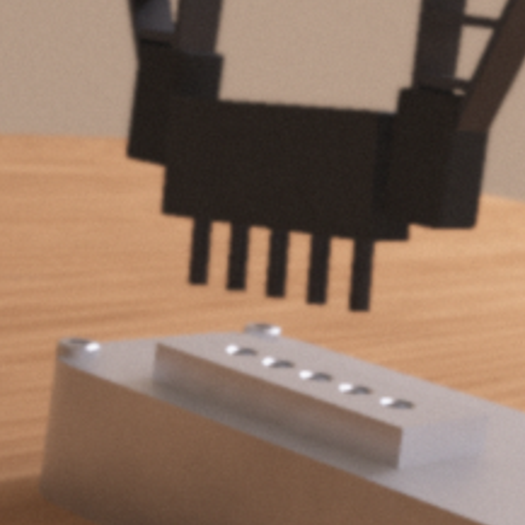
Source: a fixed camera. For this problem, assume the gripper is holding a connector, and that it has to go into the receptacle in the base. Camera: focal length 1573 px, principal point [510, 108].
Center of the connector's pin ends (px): [275, 297]
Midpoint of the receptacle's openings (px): [317, 376]
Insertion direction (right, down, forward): [-0.14, 0.99, 0.04]
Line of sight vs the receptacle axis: 77.0°
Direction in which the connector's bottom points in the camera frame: [-0.08, 1.00, -0.01]
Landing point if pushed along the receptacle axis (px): [265, 369]
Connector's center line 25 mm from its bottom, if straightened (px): [297, 127]
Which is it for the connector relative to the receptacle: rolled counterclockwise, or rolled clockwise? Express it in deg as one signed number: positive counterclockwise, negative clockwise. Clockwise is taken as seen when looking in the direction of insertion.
2.6
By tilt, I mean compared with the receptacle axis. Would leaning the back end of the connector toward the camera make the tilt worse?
No
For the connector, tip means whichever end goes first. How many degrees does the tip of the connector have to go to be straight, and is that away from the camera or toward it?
3.8°, away from the camera
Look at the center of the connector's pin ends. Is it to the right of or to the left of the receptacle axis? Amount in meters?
Left, 0.0076 m
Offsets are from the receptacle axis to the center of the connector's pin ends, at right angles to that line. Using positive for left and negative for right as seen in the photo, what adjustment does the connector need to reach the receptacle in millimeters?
-7.6 mm
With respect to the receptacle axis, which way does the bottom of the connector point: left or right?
Right
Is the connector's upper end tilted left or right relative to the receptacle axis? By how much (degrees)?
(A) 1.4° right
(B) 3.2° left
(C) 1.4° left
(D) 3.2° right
B
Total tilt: 4.9°
